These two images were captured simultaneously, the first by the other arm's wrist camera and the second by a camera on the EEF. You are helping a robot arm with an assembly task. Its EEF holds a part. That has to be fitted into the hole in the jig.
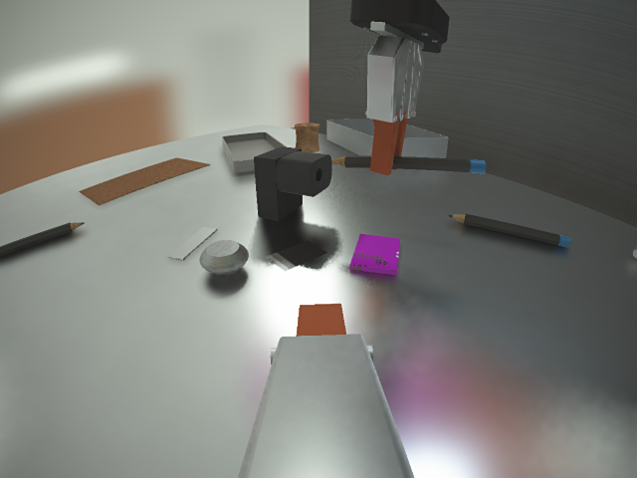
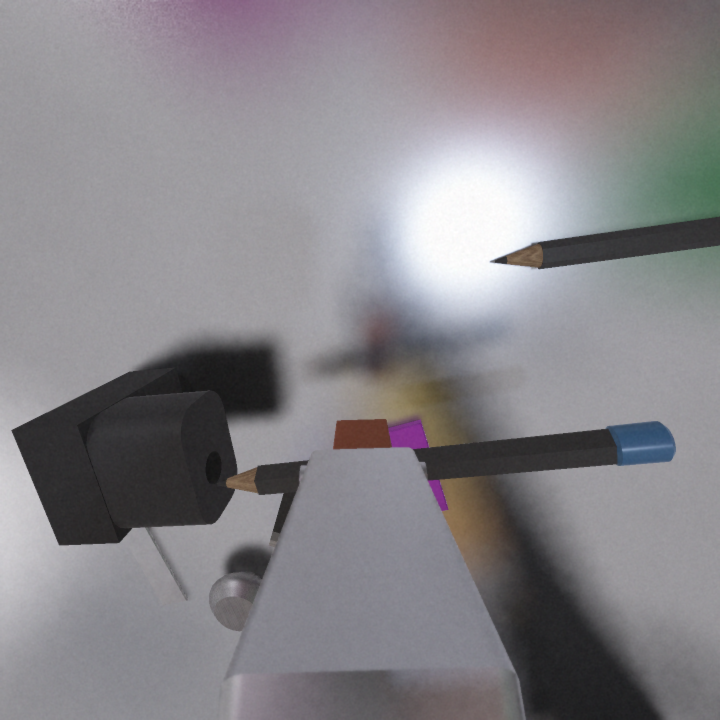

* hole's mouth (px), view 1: (318, 174)
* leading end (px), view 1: (327, 161)
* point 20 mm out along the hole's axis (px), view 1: (339, 178)
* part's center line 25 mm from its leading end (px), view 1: (355, 161)
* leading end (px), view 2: (218, 483)
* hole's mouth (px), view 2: (213, 467)
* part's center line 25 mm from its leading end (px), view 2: (285, 477)
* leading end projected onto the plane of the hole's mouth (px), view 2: (196, 485)
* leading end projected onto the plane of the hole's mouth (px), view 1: (319, 160)
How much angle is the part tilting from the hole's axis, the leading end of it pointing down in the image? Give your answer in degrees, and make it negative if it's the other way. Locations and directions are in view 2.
2
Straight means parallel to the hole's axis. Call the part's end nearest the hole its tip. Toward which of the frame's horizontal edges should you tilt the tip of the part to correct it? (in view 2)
Toward the top edge
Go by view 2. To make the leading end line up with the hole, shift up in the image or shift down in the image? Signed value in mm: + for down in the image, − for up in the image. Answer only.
-6
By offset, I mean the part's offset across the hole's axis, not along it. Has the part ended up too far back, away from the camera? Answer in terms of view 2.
No
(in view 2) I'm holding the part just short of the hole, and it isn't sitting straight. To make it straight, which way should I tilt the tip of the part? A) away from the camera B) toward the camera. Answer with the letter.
B
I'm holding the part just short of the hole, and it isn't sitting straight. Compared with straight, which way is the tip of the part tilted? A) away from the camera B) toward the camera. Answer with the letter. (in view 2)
A
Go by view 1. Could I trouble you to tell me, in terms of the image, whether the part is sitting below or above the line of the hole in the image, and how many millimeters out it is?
Above, 13 mm
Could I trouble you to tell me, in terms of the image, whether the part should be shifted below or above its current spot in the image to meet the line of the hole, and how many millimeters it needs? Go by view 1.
Below, 13 mm
